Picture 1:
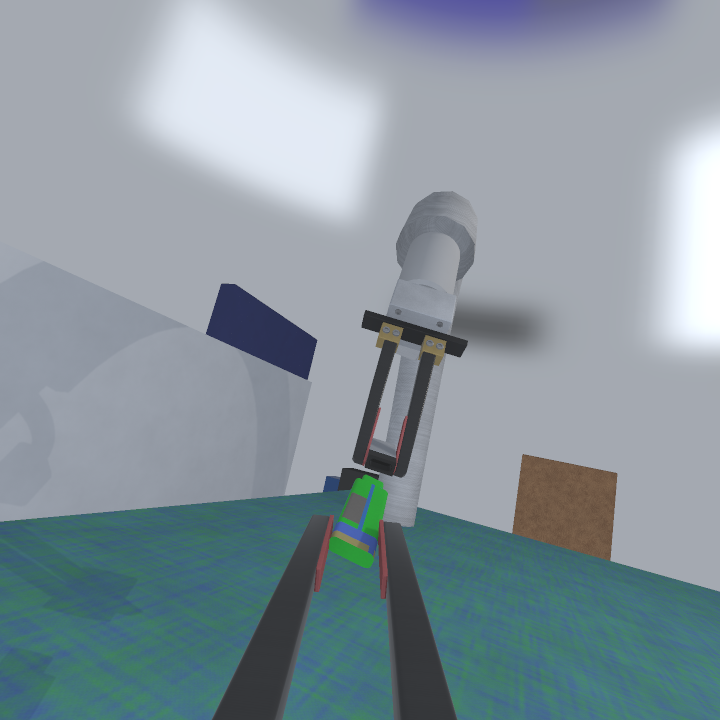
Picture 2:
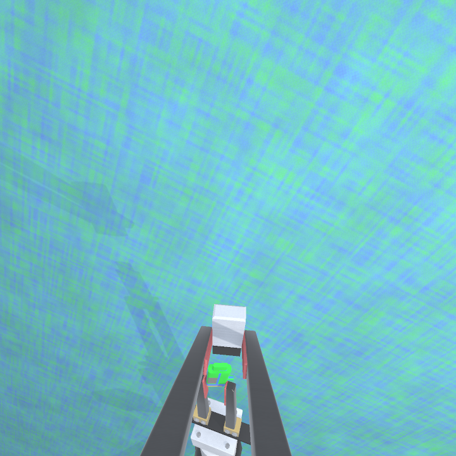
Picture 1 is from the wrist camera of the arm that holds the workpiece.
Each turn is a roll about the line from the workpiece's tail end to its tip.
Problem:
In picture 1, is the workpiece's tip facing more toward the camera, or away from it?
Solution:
Away
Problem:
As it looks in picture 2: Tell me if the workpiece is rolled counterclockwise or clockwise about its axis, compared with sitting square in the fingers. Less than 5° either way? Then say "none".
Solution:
Counterclockwise
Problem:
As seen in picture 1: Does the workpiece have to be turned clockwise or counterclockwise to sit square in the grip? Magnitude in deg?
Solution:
Counterclockwise, 18°
